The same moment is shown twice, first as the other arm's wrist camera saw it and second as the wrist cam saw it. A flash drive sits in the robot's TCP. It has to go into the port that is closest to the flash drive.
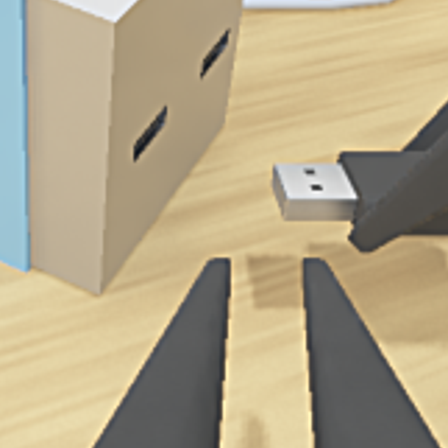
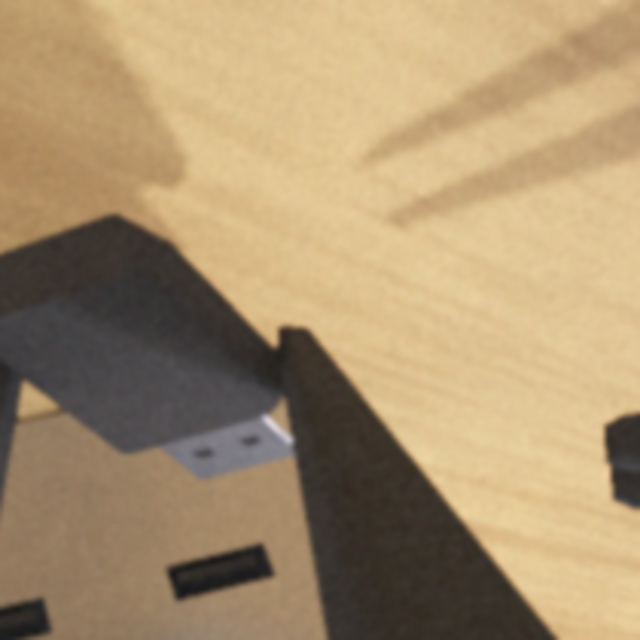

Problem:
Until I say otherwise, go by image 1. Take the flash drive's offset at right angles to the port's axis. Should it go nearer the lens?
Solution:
No

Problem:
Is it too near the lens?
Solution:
Yes

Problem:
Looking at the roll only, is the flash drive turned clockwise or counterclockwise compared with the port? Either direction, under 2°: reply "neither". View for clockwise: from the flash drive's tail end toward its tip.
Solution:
Clockwise

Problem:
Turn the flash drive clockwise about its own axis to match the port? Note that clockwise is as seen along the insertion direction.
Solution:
No

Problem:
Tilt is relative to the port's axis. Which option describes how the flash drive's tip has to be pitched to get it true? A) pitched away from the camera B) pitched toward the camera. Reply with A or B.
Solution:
A

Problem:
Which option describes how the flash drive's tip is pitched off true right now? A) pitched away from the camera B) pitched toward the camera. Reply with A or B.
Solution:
B

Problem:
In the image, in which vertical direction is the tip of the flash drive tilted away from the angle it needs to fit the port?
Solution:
Down
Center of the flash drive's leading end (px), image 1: [278, 192]
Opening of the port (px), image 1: [150, 133]
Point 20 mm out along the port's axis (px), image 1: [256, 175]
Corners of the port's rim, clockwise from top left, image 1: [167, 103], [165, 123], [132, 164], [134, 143]
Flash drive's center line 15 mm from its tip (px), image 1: [365, 192]
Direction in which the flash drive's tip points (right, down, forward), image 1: [-0.98, -0.01, -0.20]
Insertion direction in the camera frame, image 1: [-0.91, -0.36, 0.19]
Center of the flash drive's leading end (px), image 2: [250, 448]
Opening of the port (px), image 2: [220, 571]
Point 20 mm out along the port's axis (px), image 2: [228, 475]
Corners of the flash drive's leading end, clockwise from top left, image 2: [198, 443], [300, 414], [304, 453], [200, 481]
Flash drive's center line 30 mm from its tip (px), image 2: [104, 320]
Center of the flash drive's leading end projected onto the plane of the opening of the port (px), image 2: [237, 570]
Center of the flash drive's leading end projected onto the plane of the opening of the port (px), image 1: [145, 138]
